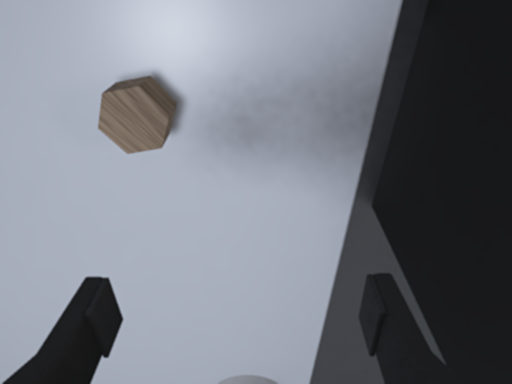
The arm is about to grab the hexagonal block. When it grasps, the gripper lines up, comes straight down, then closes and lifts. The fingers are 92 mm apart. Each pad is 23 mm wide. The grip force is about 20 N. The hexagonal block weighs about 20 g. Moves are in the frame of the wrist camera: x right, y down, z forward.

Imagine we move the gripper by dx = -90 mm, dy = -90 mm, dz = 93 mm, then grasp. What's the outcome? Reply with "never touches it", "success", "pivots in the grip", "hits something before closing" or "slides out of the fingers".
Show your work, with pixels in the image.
Open fingertips: [34, 115] and [177, 112]
Their height above the table: 14 mm
Way in: clear.
The fingers overlap it by 10 mm from their tips.
Width at the pads: 44 mm
Once gripped, the pads press on it head-on.
Weight: about 20 g
Center of mass: [138, 115], 2 mm horizontally from the middle of where it's gripped
The pads can hold that.
Answer: success
